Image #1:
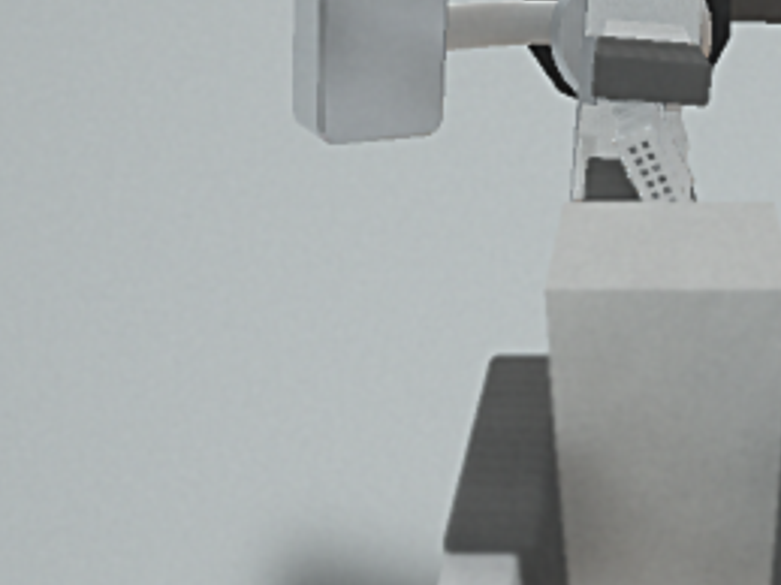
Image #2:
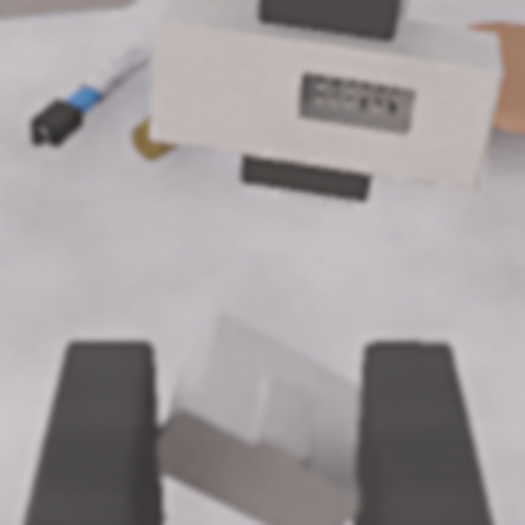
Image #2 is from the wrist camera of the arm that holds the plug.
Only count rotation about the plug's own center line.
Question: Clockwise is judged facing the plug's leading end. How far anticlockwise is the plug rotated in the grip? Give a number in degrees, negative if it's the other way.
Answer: 29.8

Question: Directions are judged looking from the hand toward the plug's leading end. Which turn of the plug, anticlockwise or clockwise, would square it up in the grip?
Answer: Anticlockwise
